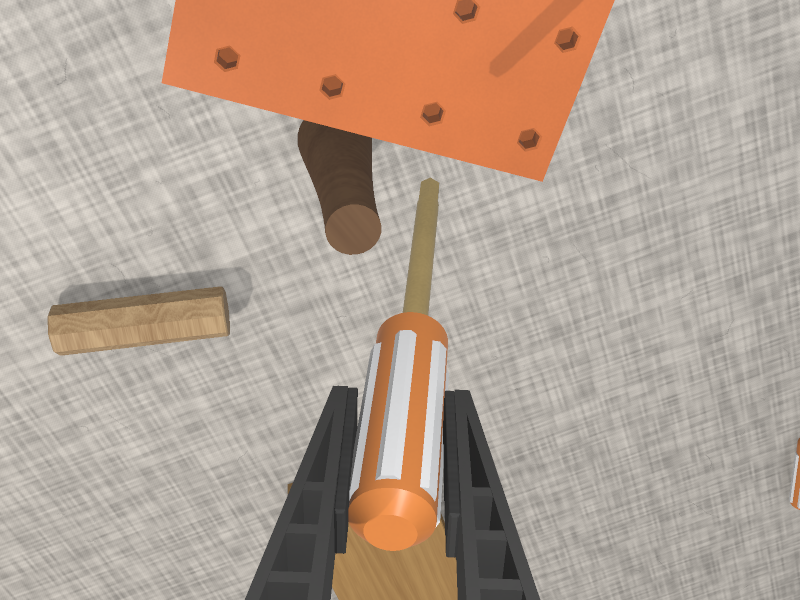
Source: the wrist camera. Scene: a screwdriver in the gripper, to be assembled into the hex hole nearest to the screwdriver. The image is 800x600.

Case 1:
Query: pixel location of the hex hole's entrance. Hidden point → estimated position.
(433, 114)
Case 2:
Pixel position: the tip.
(430, 186)
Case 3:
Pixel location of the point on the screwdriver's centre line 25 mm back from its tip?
(424, 235)
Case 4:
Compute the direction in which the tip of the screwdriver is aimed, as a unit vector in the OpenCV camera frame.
[0.08, -0.58, 0.81]
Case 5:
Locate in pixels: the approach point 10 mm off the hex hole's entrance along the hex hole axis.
(436, 125)
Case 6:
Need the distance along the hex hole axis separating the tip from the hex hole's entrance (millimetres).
36
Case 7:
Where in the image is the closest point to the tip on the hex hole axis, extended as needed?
(445, 160)
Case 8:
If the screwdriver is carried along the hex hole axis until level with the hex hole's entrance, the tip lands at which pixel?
(419, 137)
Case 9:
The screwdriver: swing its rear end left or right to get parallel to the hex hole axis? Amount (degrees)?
9° right
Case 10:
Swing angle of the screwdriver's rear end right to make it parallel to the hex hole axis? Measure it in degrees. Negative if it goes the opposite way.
9
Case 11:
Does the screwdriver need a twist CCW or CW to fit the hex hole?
It needs a 15° twist CW.
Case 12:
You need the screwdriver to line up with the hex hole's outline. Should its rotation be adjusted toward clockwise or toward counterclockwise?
It should be adjusted toward clockwise.
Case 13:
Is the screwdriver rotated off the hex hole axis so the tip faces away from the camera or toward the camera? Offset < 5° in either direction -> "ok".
ok
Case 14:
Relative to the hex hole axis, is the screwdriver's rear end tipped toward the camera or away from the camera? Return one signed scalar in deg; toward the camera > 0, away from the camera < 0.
-3
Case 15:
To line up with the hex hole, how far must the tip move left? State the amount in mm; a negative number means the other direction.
-6
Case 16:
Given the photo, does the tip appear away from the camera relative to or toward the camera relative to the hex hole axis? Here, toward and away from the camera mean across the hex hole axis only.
Away
